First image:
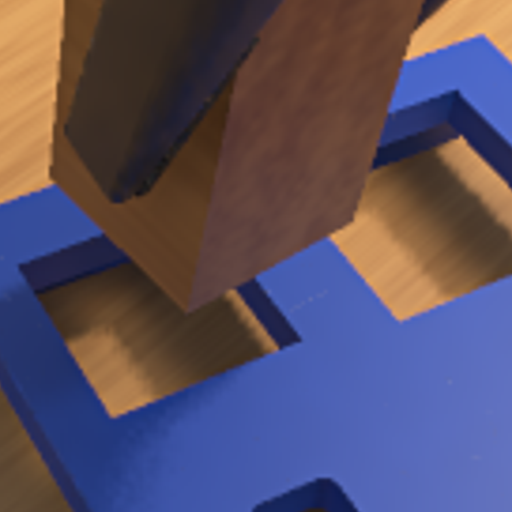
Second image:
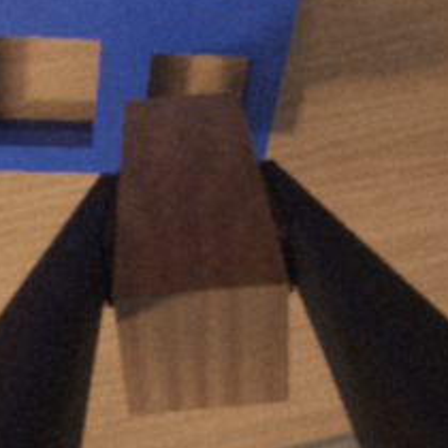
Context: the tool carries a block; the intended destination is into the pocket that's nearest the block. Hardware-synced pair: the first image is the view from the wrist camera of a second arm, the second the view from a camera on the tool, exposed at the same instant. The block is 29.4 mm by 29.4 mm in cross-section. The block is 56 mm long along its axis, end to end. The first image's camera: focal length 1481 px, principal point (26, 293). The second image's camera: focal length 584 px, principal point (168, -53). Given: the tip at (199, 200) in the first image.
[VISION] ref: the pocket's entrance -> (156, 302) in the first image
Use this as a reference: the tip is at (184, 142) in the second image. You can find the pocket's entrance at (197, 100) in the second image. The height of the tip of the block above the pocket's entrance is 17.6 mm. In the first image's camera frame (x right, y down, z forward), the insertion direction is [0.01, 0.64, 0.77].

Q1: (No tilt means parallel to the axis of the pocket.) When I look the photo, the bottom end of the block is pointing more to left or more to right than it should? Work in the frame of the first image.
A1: left

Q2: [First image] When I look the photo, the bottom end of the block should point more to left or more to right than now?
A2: right

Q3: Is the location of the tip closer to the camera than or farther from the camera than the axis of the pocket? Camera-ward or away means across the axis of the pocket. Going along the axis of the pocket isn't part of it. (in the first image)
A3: farther

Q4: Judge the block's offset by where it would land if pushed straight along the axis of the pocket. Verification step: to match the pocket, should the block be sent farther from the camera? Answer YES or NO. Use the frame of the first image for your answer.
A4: NO

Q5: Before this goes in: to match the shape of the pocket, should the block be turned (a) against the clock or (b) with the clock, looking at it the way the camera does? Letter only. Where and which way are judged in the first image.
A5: b

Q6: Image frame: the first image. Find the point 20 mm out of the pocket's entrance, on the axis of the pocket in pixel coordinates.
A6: (165, 206)

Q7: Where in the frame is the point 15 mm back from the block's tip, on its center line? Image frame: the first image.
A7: (216, 118)

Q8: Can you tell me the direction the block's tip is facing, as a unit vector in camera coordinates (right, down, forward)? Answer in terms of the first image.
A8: [-0.05, 0.66, 0.75]

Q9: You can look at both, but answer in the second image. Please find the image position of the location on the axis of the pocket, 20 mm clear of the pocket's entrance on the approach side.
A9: (208, 146)

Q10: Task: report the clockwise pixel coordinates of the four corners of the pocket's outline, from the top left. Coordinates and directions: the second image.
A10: (151, 52), (256, 57), (239, 144), (140, 141)

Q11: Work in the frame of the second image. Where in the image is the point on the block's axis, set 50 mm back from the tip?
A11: (202, 322)

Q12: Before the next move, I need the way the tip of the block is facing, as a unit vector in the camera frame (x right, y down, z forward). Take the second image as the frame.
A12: [-0.04, -0.34, 0.94]

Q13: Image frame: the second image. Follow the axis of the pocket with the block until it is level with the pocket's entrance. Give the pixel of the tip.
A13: (176, 102)

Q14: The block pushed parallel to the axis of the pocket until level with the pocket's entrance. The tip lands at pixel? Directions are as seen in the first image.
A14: (189, 284)
